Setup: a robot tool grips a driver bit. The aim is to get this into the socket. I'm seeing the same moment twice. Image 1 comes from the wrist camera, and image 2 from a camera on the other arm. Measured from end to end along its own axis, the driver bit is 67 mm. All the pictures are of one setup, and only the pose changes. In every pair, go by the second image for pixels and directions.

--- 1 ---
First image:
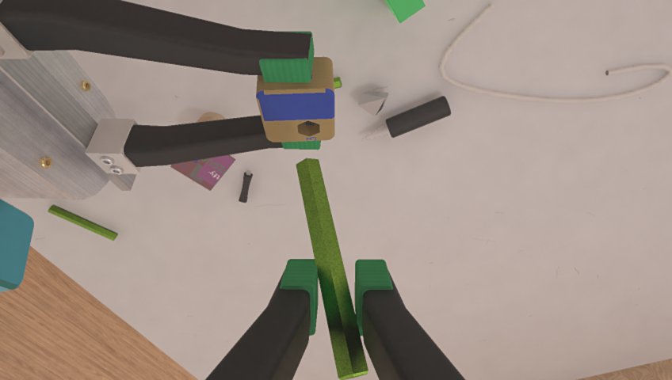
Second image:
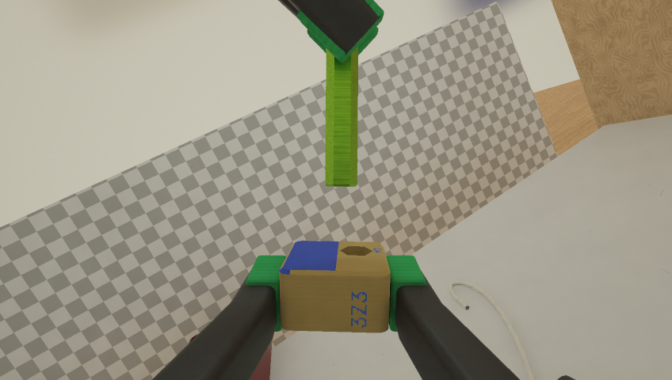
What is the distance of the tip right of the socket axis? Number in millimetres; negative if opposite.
-4.5

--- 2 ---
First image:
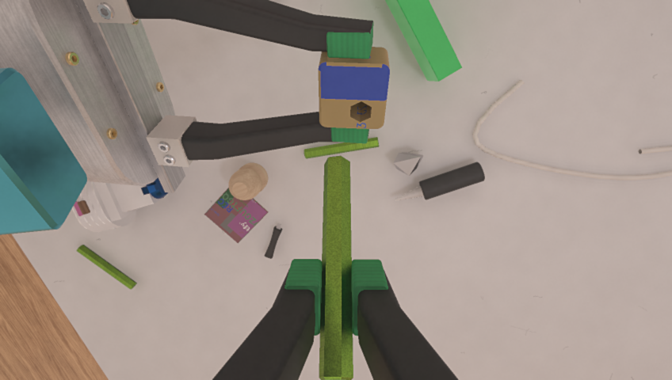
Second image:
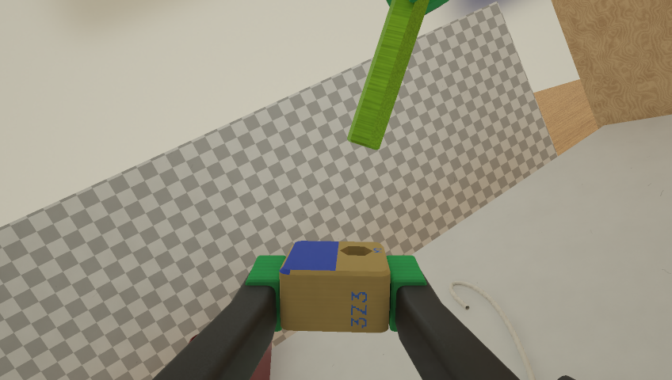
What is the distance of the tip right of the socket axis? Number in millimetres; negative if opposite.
+1.2

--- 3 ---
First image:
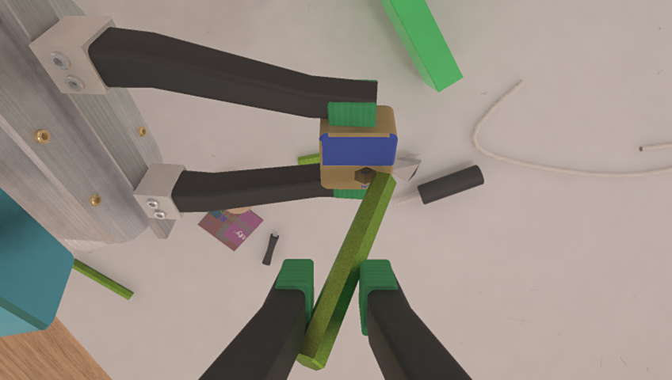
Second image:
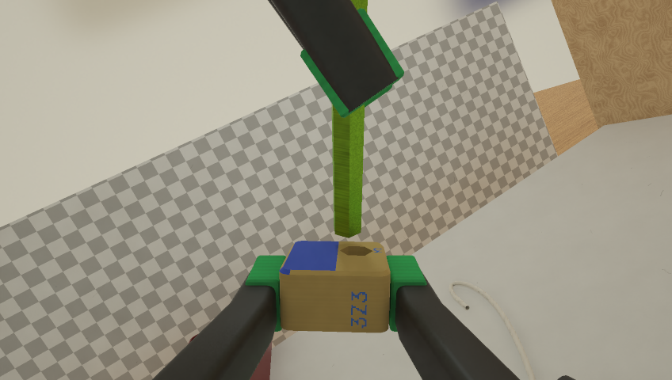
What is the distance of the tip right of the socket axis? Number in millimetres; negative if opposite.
-2.8

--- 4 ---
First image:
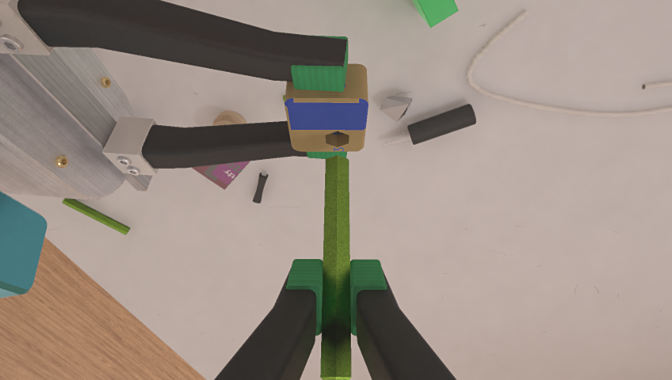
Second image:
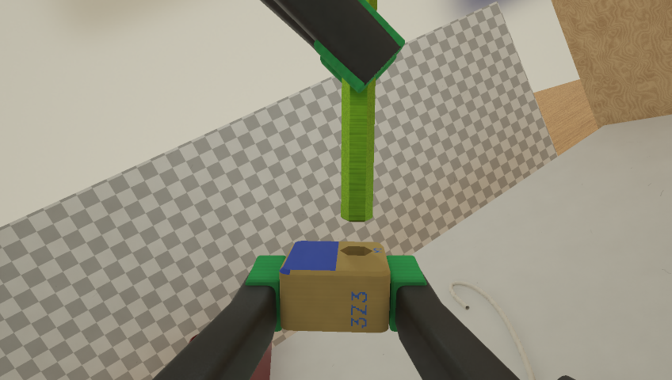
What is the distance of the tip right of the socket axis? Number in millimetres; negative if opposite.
0.0

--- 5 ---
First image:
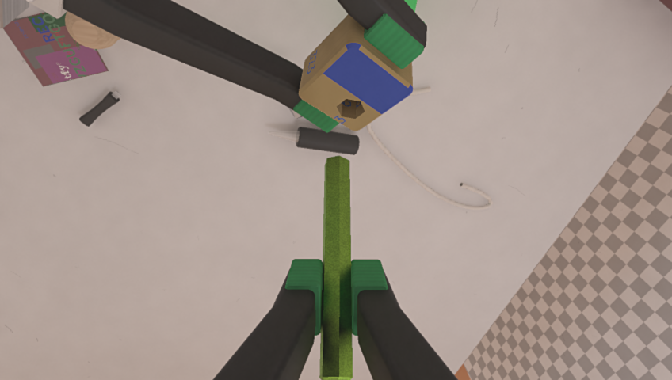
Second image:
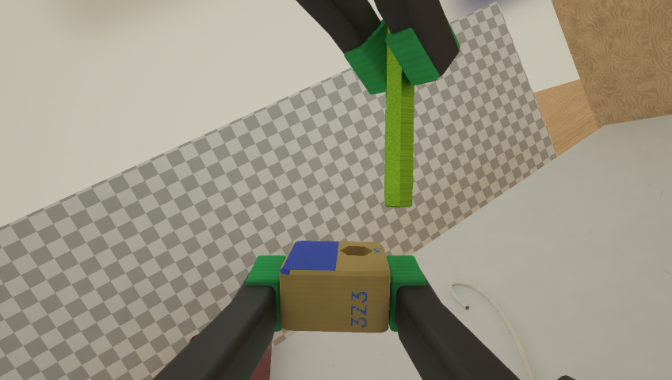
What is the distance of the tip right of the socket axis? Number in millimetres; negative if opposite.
+11.9
